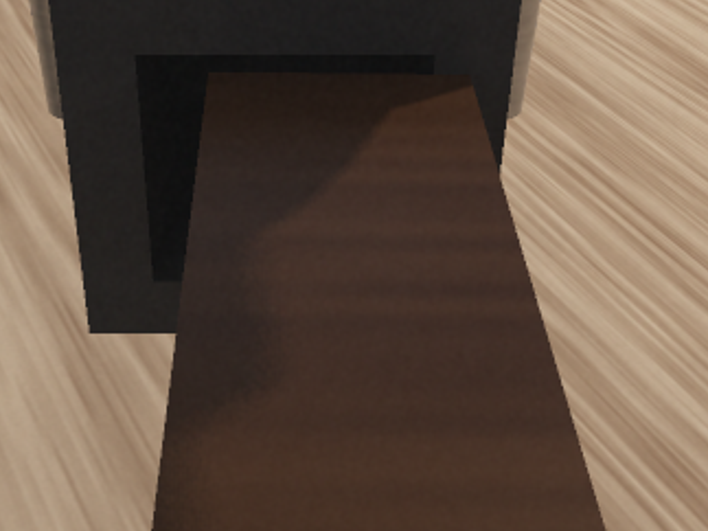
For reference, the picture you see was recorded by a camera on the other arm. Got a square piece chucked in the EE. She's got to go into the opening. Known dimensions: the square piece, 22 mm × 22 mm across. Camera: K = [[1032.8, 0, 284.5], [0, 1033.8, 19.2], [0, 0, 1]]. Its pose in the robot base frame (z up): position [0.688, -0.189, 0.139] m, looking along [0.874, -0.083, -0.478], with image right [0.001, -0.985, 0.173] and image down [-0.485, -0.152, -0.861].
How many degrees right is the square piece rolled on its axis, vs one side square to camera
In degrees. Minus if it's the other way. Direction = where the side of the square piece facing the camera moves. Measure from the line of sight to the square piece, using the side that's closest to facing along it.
5

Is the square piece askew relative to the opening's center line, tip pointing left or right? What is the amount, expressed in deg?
0°

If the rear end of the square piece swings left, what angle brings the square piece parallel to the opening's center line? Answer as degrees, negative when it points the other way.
0

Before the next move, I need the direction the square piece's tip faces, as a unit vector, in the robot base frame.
[1.00, 0.00, -0.01]

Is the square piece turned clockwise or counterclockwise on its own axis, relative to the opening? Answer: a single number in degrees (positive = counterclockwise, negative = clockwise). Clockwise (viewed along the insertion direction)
-1

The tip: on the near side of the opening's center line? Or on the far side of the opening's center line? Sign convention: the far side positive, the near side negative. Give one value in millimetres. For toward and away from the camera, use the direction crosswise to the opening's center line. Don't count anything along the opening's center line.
0.4

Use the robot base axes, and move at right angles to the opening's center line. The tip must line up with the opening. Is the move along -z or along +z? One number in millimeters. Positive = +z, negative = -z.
-0.6
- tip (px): (334, 178)
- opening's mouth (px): (284, 175)
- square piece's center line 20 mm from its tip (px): (346, 348)
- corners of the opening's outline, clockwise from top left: (134, 54), (435, 54), (416, 282), (153, 282)
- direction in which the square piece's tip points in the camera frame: [0.00, -0.48, 0.88]
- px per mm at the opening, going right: 11.2
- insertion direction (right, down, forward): [0.00, -0.48, 0.88]
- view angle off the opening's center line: 37°
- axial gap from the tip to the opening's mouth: 0.1 mm
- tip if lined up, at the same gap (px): (284, 176)
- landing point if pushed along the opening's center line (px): (334, 177)
